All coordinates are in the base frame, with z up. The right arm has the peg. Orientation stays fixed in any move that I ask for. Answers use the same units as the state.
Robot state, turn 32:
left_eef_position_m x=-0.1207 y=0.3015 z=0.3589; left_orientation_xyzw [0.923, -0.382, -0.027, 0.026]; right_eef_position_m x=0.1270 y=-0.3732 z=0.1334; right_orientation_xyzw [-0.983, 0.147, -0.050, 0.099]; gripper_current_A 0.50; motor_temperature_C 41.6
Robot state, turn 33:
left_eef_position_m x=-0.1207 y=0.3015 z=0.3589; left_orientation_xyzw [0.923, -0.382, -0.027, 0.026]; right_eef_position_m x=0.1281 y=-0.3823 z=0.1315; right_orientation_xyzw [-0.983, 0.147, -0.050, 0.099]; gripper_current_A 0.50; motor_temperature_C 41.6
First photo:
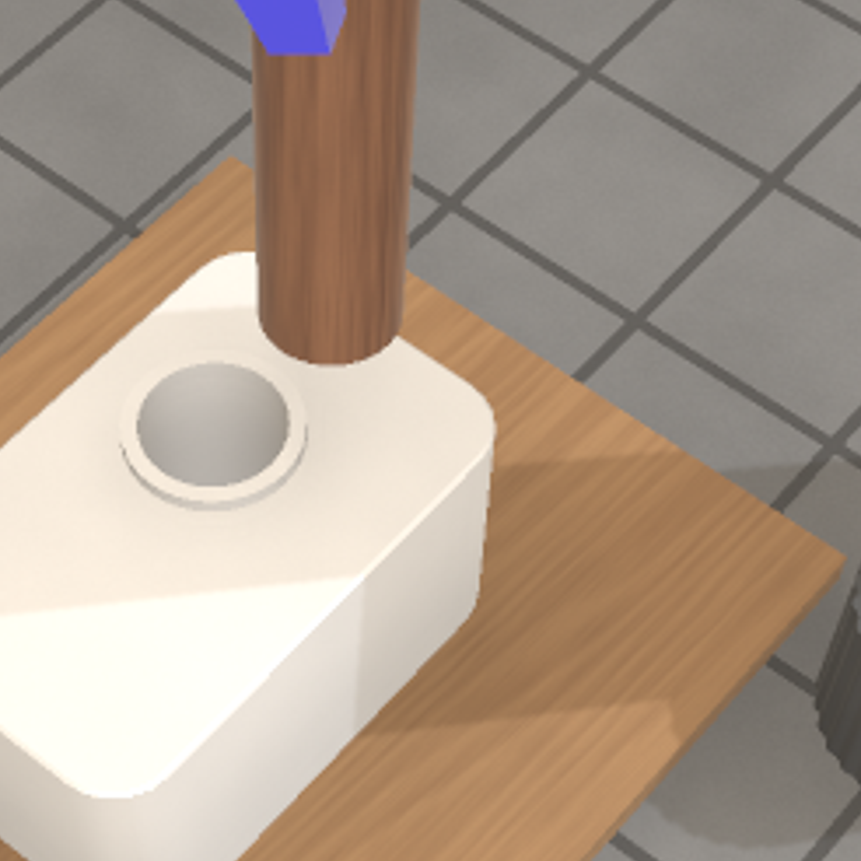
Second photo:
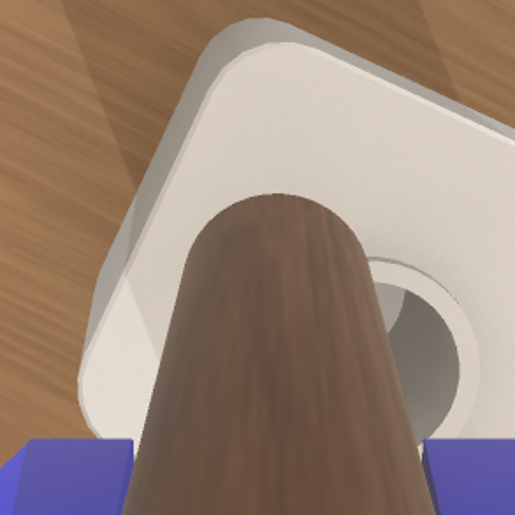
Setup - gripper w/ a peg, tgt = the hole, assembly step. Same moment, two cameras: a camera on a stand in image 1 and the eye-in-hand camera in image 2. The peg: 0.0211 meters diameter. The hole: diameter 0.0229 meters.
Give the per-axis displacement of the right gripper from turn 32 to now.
x=0.0011 y=-0.0091 z=-0.0019
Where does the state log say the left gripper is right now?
x=-0.1207 y=0.3015 z=0.3589
